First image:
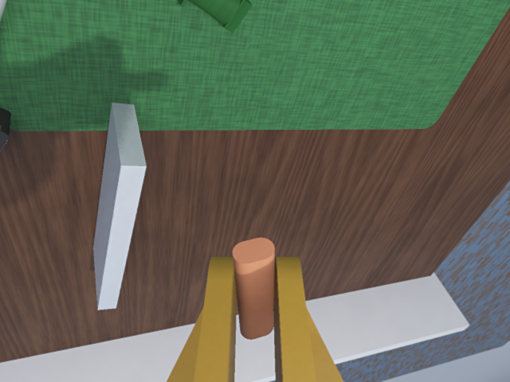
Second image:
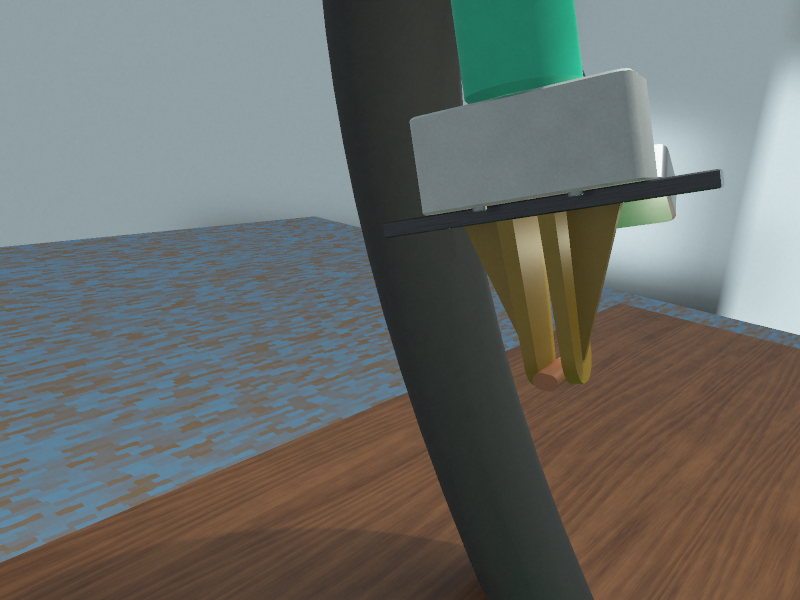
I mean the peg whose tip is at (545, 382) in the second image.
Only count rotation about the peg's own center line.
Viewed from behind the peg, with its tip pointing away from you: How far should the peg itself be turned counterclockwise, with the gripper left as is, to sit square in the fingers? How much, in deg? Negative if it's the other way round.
-17.3
